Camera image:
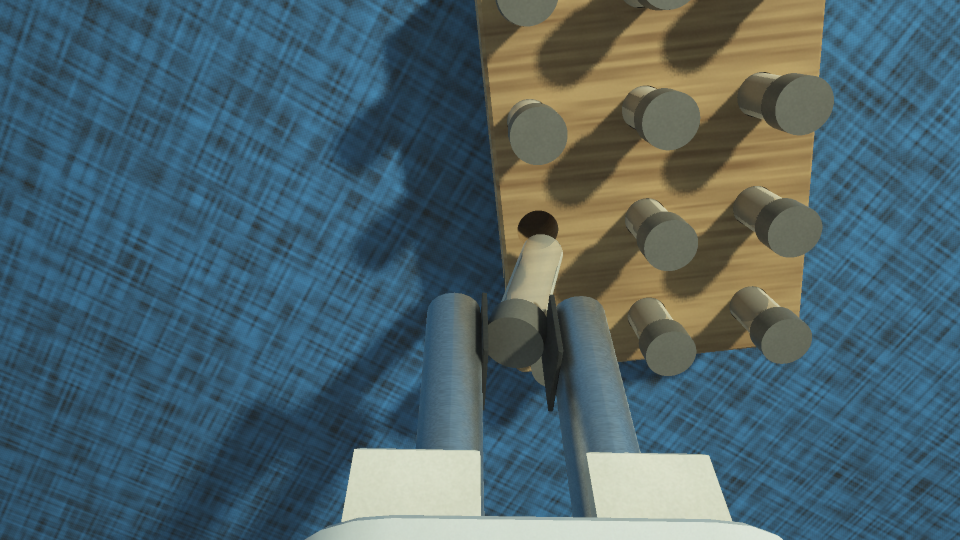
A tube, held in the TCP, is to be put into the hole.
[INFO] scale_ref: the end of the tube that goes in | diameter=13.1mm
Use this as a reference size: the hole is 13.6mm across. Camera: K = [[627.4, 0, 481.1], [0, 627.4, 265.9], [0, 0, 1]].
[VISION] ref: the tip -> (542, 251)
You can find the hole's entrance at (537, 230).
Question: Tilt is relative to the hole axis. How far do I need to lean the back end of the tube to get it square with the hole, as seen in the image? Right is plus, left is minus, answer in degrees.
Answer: 17°
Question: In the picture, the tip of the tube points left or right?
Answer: right
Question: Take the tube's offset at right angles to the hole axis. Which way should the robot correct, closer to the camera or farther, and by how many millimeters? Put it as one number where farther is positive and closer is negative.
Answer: -4 mm
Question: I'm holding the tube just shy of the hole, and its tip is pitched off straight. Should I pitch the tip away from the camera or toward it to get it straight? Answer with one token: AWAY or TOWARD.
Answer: AWAY
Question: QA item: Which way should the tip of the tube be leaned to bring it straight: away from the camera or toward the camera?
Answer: The tip should be leaned 3° away from the camera.
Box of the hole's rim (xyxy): [517, 210, 558, 249]
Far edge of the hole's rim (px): (544, 248)
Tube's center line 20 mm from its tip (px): (532, 283)
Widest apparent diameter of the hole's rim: 41 px
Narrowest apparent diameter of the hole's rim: 39 px
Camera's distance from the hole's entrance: 20.9 cm
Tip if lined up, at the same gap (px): (541, 240)
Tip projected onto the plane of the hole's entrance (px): (539, 240)
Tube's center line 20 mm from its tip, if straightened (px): (550, 274)
